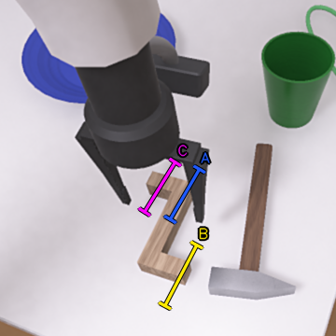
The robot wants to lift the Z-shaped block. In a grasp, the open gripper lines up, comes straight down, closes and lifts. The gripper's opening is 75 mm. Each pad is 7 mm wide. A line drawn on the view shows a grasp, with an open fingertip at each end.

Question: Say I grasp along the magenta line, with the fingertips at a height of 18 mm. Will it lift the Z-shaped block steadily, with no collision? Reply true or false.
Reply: true
